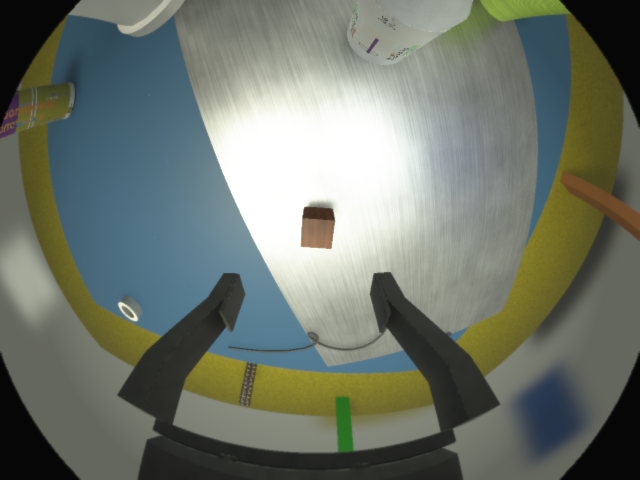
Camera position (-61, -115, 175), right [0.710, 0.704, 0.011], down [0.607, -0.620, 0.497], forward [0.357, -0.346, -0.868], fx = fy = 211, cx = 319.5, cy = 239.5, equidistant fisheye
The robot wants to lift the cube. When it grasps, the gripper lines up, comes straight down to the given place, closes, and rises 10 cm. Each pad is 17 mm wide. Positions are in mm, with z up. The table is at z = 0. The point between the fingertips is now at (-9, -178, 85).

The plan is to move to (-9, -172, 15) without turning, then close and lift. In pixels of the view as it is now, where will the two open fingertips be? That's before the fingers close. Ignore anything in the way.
(270, 225) and (359, 224)

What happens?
It's held firmly, and lifts cleanly.

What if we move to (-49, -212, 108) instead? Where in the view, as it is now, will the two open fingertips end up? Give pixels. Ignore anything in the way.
(156, 297) and (274, 309)

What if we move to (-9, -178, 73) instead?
(248, 271) and (367, 270)

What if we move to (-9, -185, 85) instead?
(237, 289) and (362, 290)

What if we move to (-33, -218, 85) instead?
(188, 292) and (294, 298)
